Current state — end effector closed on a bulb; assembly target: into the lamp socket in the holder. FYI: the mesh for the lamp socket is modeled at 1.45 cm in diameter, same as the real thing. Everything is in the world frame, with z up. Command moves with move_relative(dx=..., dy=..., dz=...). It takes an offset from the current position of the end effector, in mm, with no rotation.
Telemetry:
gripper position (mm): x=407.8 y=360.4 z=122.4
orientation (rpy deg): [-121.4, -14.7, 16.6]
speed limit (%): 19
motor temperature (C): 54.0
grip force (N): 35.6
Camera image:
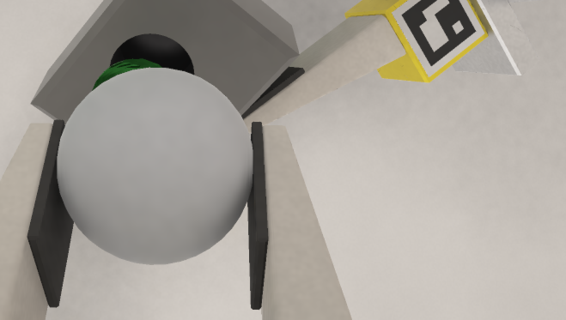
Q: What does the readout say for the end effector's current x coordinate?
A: 407.8

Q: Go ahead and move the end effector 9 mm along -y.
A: move_relative(dx=0.0, dy=-9.0, dz=0.0)
